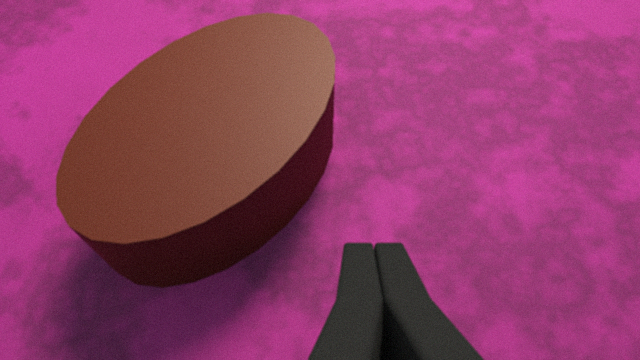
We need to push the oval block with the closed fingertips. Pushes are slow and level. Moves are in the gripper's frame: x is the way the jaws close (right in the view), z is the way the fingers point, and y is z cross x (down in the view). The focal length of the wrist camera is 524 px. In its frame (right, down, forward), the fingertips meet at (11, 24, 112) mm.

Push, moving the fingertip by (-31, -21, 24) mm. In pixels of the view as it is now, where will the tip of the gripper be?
(237, 164)

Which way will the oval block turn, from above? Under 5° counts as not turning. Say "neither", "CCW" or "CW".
neither
